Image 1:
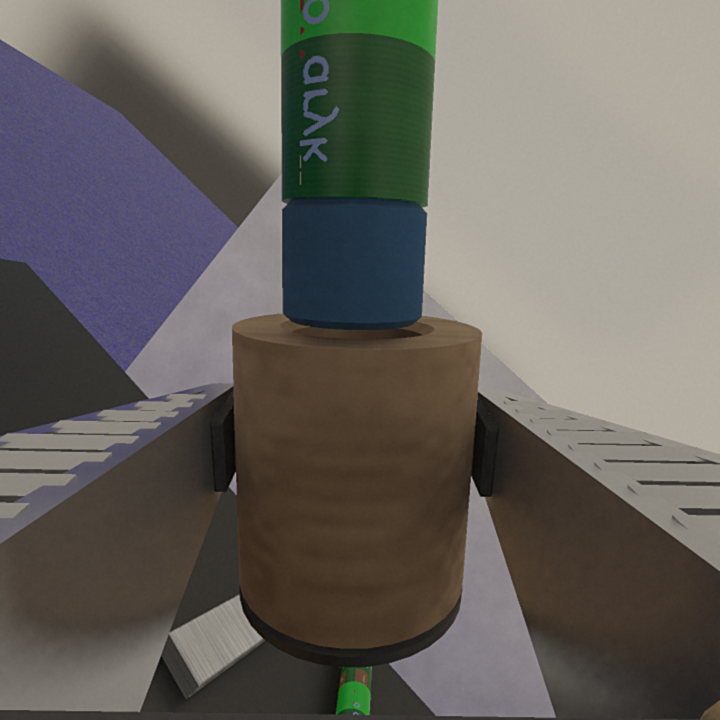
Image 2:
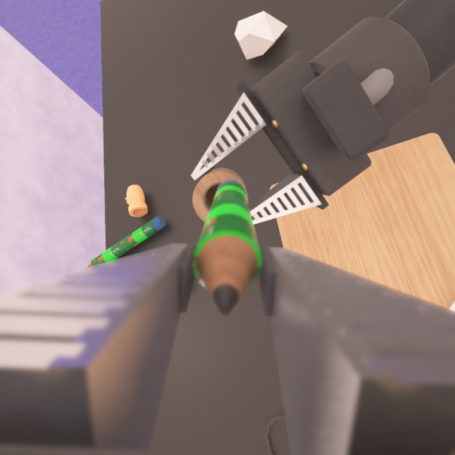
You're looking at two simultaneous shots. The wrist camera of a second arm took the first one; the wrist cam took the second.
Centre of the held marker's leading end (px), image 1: (352, 320)
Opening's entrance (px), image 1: (357, 325)
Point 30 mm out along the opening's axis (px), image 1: (362, 107)
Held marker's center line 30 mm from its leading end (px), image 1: (358, 71)
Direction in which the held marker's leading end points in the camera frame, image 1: [-0.03, 0.98, 0.21]
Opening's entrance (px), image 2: (220, 199)
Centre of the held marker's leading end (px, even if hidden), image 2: (230, 193)
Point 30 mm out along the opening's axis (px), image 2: (218, 208)
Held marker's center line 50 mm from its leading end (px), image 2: (230, 208)
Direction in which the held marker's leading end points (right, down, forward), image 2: [0.01, -0.25, 0.97]
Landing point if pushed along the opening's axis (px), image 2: (230, 193)
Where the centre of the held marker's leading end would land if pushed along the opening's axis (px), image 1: (352, 334)
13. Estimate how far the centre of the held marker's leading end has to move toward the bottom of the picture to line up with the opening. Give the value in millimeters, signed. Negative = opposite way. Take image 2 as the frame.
4.3
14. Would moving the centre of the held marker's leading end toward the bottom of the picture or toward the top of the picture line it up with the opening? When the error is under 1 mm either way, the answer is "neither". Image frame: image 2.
Down
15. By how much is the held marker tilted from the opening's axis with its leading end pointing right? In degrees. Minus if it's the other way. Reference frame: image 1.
0
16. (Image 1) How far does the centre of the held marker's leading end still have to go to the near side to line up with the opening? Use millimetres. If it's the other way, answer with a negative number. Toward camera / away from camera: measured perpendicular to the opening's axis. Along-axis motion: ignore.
-8.0
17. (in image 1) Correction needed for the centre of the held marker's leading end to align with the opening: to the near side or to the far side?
Far side
